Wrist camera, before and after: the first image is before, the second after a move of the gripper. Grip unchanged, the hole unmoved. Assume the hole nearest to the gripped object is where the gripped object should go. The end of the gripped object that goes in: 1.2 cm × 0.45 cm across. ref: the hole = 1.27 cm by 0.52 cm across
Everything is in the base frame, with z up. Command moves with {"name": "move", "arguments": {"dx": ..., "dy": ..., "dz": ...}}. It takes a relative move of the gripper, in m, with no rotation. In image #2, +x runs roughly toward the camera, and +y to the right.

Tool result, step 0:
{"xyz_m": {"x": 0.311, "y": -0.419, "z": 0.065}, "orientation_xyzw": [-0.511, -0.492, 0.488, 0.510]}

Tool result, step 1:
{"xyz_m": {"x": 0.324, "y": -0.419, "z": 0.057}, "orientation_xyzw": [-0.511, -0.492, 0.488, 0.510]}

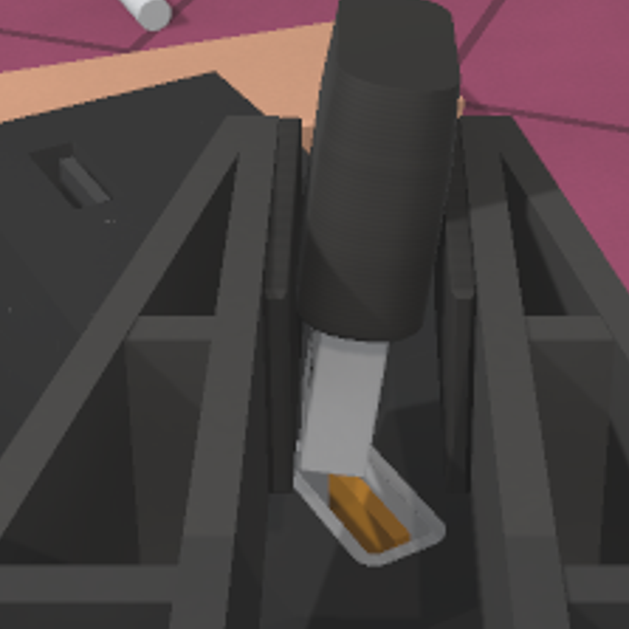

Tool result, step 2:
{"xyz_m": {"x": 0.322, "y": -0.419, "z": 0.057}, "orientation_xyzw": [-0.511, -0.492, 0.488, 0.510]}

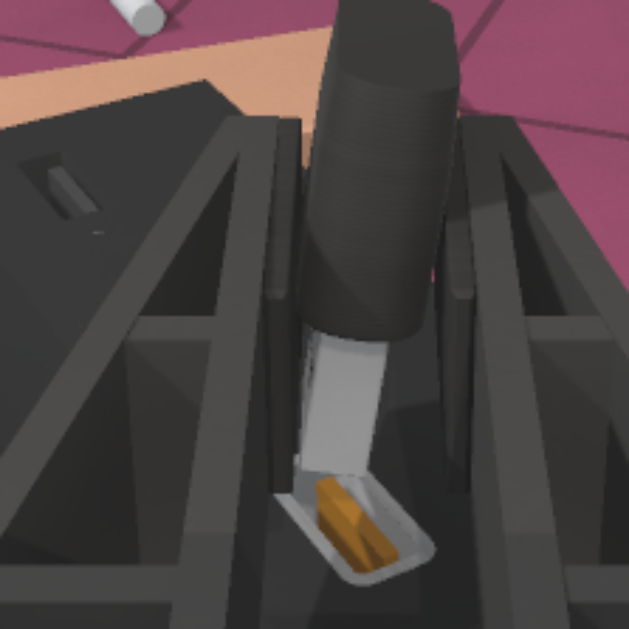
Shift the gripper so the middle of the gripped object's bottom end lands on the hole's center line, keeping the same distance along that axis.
{"name": "move", "arguments": {"dx": 0.001, "dy": 0.001, "dz": 0.000}}

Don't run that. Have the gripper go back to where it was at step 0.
{"name": "move", "arguments": {"dx": -0.011, "dy": 0.000, "dz": 0.008}}

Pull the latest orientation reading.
[-0.511, -0.492, 0.488, 0.510]
